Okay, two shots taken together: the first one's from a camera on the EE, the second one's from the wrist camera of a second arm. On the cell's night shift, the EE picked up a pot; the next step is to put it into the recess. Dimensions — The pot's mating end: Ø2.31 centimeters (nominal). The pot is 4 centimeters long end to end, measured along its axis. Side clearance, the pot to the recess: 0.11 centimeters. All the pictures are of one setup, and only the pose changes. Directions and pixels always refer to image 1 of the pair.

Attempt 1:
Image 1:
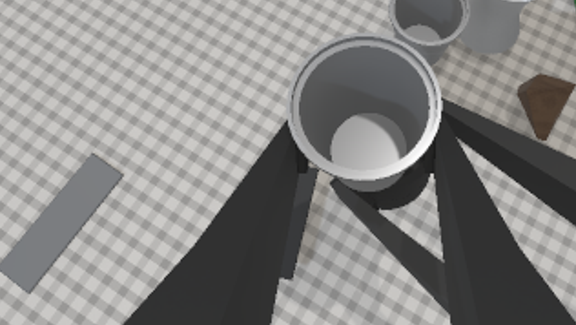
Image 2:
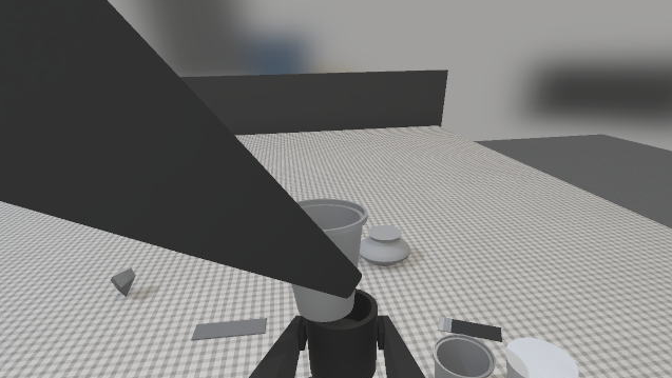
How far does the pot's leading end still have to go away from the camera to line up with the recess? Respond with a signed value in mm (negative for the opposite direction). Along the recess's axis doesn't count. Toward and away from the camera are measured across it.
4.1
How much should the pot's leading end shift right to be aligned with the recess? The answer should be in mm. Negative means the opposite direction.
5.0
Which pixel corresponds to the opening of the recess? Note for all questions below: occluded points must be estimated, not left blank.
[385, 135]
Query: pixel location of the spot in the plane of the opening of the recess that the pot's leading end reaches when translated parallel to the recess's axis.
[368, 150]

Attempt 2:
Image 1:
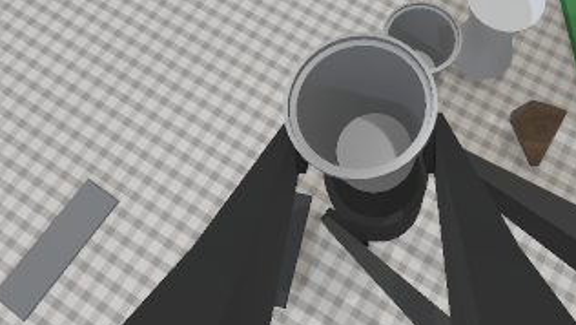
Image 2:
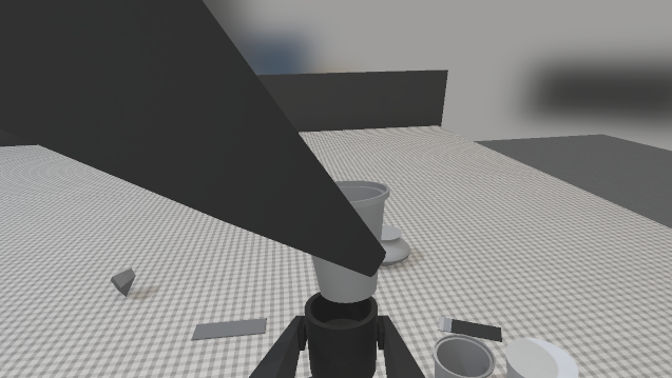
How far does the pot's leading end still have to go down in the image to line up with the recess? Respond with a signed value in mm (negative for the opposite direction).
4.3
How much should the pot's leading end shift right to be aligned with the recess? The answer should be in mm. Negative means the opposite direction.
0.3
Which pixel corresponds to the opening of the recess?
[375, 171]
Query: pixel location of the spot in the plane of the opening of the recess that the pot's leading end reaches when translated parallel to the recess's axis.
[374, 157]

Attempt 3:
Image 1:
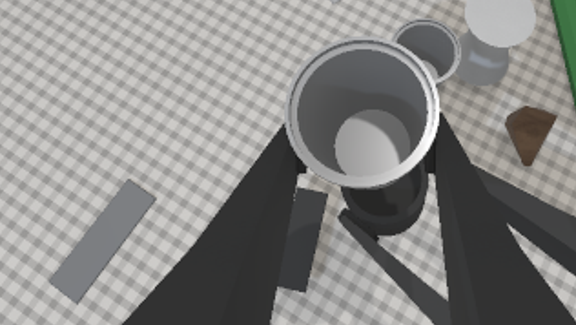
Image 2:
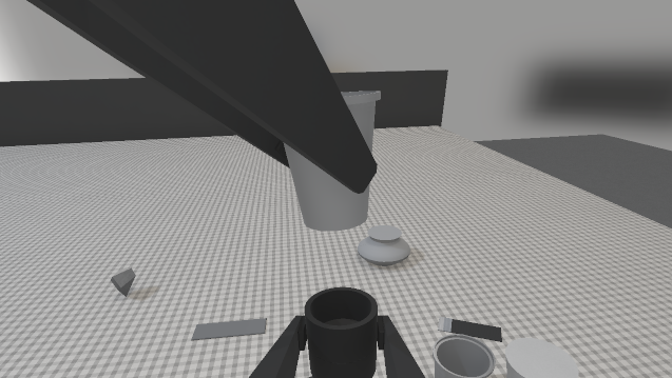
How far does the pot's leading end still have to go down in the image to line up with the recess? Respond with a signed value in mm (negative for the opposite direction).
0.9
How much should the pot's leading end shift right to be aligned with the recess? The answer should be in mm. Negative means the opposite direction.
2.4
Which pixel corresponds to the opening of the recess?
[384, 177]
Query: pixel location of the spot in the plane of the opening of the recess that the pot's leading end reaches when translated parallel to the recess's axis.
[376, 175]
